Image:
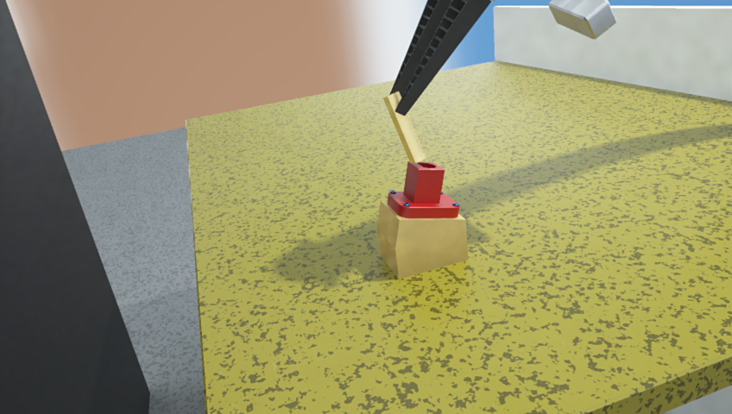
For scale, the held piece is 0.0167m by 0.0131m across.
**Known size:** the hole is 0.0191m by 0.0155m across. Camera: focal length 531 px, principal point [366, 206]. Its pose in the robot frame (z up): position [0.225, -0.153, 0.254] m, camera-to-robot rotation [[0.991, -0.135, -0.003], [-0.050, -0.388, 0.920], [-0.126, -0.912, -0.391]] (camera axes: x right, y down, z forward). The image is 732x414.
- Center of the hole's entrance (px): [426, 165]
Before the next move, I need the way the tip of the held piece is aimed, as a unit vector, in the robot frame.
[0.27, -0.21, -0.94]
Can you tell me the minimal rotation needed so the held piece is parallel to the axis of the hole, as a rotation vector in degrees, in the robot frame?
[9, 29, -4]
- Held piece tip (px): [417, 160]
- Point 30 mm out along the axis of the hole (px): [431, 132]
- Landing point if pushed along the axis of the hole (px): [416, 165]
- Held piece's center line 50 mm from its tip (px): [395, 109]
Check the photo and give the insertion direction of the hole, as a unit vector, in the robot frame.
[-0.24, -0.06, -0.97]
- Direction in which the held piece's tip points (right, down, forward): [0.40, 0.90, 0.17]
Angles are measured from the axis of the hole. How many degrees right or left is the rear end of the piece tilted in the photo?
30.7° left.
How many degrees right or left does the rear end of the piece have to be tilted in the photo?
30.7° right.
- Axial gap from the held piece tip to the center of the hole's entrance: 4 mm
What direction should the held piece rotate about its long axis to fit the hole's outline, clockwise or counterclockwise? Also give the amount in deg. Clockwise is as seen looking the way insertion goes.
Clockwise, 0.3 deg
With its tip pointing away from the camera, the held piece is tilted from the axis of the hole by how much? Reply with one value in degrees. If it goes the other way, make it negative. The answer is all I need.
-4.1
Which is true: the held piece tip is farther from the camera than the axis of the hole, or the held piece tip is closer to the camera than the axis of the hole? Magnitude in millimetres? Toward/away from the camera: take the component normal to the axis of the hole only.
Can't tell exactly from this view: probably between 7 mm closer and 10 mm farther. I'd look again from closer, or from another side.
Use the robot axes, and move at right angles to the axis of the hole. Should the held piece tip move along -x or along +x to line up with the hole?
+x
